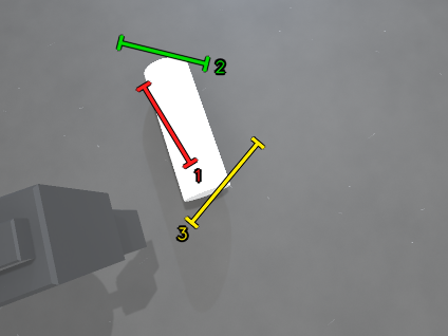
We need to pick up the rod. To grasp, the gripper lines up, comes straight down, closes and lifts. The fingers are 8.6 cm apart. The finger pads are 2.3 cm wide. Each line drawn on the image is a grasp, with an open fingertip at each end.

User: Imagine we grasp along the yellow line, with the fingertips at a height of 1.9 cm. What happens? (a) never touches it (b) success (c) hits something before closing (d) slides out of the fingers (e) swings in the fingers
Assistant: d
